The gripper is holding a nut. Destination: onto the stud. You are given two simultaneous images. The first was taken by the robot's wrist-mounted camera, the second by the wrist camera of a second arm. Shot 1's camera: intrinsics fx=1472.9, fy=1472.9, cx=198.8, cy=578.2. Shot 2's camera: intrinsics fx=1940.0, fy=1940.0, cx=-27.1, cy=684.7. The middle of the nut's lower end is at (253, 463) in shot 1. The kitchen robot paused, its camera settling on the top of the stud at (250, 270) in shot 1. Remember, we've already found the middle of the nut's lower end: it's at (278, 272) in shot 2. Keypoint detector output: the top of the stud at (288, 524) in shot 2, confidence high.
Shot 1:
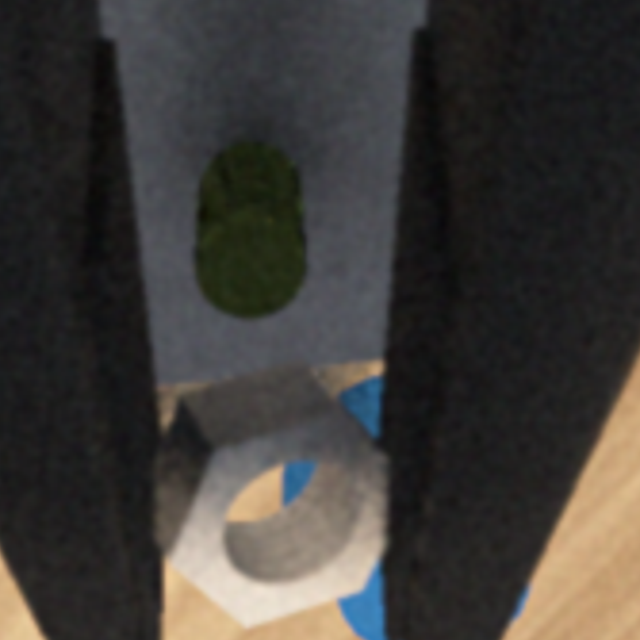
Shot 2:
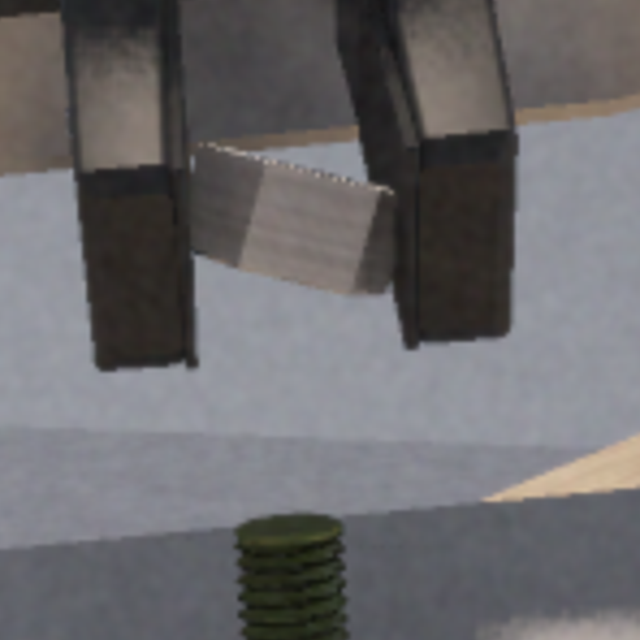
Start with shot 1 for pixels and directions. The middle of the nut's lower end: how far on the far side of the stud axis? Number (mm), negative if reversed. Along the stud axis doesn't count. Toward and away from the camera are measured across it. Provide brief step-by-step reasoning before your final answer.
Shot 1: leading end at (253, 463), stud at (250, 270)
Shot 2: leading end at (278, 272), stud at (288, 524)
Let g be the gap along the axis, d the offset away from shot 1's camera, and s the offset to the right in shot 1
s ≈ 0.3 mm
In shot 1 it looks 11.4 mm out along the axis: 0.44 g + 0.9 d = 11.4
In shot 2 it looks 16.8 mm out along the axis: 0.98 g - 0.21 d = 16.8
Solving: g = 18.0 mm, d = 3.9 mm
Final answer: 3.9
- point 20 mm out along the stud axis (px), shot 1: (249, 425)
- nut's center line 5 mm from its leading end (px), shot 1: (282, 507)
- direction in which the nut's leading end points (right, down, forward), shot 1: [-0.30, -0.57, 0.76]
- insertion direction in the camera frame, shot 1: [0.03, -0.61, 0.79]
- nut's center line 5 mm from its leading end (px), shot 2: (299, 197)
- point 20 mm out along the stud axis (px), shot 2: (272, 238)
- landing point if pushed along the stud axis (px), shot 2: (292, 535)
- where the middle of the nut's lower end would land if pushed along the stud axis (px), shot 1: (253, 322)
